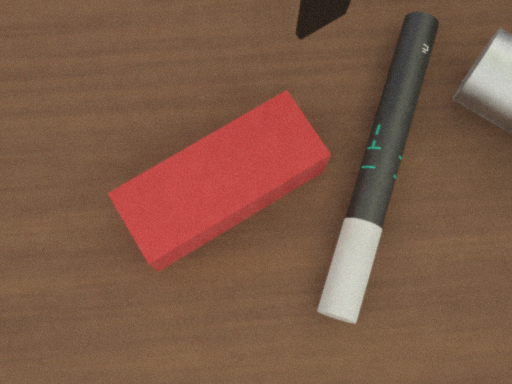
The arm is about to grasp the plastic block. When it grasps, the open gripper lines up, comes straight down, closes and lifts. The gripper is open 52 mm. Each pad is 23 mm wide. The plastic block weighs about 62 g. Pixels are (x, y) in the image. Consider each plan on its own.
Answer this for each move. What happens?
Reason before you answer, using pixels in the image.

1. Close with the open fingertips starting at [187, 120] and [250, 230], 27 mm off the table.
Way in: clear.
Between the pads: nothing. They close 2 mm short of it.
Answer: The fingers miss it, and close on air.

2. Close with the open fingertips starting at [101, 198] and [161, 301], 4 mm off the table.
Way in: clear.
The fingers overlap it by 21 mm from their tips.
Width at the pads: 32 mm
Once gripped, the pads press on it head-on.
Weight: about 62 g
Center of mass: [221, 181], 41 mm horizontally from the middle of where it's gripped
The pads can hold that.
Answer: It's held firmly, and lifts cleanly.

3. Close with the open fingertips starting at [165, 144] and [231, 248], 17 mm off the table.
Way in: clear.
The fingers overlap it by 8 mm from their tips.
Width at the pads: 32 mm
Once gripped, the pads press on it head-on.
Weight: about 62 g
Center of mass: [221, 181], 12 mm horizontally from the middle of where it's gripped
The pads can hold that.
Answer: It's held firmly, and lifts cleanly.

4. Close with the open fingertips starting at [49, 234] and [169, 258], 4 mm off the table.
Way in: a finger hits the plastic block at [179, 225].
Answer: A finger hits the plastic block on the way in.

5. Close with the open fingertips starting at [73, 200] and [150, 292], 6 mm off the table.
Way in: clear.
The fingers overlap it by 19 mm from their tips.
They only catch its edge, so the first finger pushes it aside.
Answer: A finger catches its edge, and pushes it aside.
